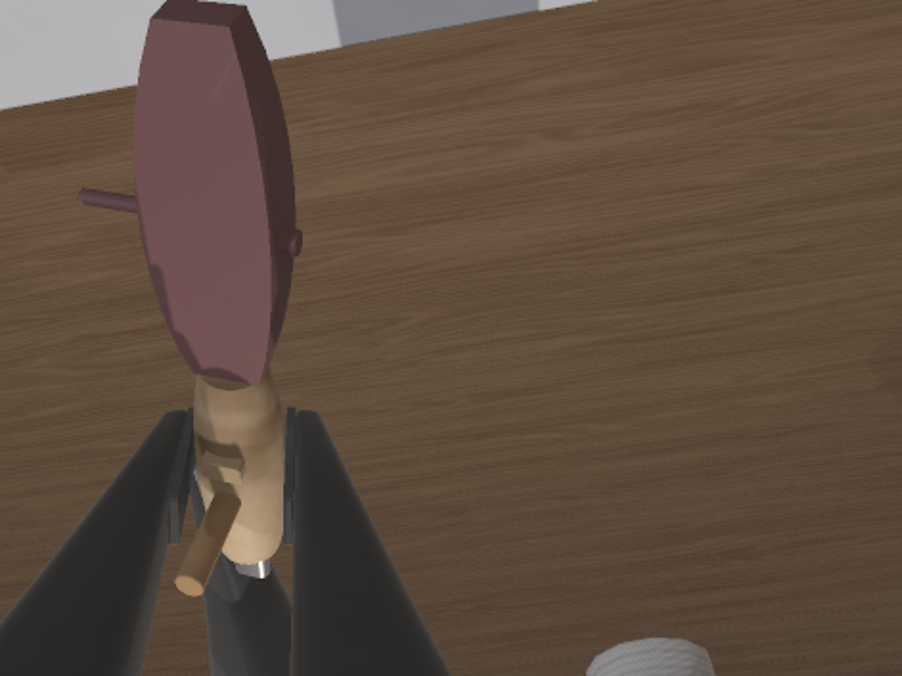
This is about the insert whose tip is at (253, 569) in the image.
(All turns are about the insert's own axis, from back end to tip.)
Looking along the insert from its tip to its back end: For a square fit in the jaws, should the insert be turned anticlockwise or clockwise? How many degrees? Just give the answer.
Clockwise, 17°

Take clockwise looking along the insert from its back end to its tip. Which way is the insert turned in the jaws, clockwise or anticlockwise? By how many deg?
Clockwise, 17°

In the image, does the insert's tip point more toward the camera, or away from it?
Away

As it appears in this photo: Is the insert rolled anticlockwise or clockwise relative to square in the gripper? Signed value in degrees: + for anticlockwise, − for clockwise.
-17
